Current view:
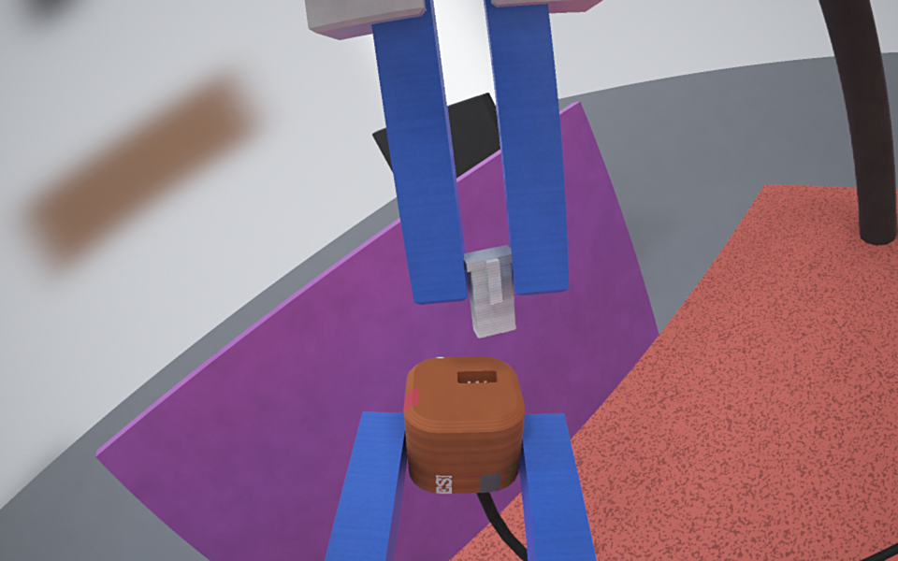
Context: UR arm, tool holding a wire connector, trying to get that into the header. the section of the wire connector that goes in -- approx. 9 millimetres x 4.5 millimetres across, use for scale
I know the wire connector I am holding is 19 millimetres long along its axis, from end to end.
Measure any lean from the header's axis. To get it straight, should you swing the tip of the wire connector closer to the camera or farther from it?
closer
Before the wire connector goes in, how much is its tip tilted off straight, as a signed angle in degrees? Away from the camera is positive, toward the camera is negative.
+4°
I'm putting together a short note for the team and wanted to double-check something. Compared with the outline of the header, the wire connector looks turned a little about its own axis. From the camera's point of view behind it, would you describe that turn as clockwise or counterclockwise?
Counterclockwise
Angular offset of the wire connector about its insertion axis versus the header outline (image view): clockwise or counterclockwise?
counterclockwise
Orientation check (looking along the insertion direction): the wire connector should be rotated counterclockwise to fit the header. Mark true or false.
False
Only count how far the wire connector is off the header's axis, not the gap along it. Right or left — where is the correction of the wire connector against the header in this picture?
Left
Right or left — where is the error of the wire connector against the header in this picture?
Right
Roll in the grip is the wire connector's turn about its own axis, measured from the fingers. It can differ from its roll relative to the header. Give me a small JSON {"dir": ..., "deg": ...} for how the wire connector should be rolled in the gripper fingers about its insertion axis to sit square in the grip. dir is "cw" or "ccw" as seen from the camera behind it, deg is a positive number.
{"dir": "cw", "deg": 16}
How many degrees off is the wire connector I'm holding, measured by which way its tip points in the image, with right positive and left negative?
6°
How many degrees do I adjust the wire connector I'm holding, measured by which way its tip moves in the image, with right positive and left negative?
-6°
